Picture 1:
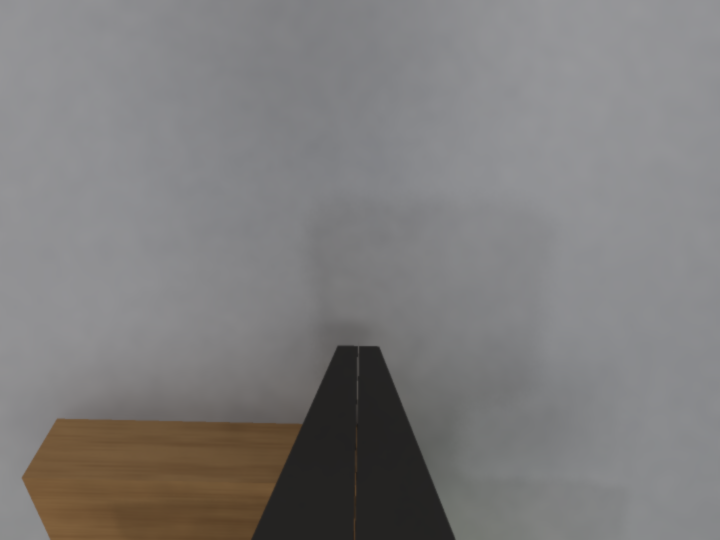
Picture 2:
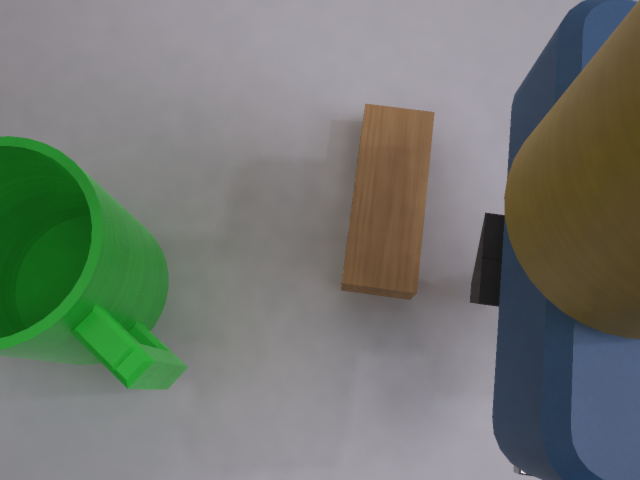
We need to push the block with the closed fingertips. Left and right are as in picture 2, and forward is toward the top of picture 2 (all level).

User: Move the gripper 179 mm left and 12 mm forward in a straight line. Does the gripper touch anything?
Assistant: Yes.
